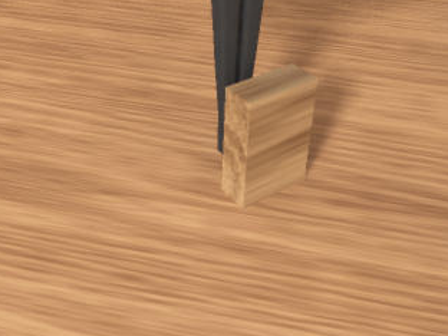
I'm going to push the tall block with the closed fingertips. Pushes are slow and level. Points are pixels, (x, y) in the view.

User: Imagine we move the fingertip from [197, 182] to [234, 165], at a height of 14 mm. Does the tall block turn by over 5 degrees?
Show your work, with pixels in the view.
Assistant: In the view, it goes mostly right.
The center of mass is at [267, 136]. Projected to the push's height, it's at [265, 165].
The push's line passes above the center of mass.
Pushing right, above the center of mass, turns it clockwise.
Answer: Yes
